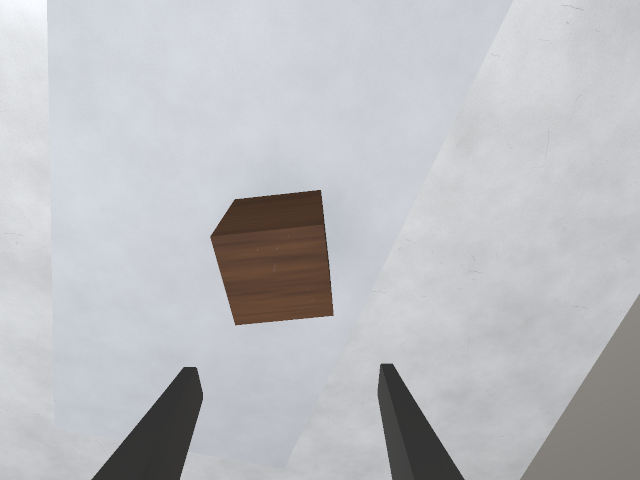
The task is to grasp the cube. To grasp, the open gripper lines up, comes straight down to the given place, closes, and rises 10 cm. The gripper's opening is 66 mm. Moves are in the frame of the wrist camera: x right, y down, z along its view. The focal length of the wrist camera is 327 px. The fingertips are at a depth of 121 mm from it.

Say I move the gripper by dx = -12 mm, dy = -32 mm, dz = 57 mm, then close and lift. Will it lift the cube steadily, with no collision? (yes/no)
yes

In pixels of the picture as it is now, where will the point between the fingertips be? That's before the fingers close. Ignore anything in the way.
(277, 275)

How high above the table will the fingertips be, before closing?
54 mm
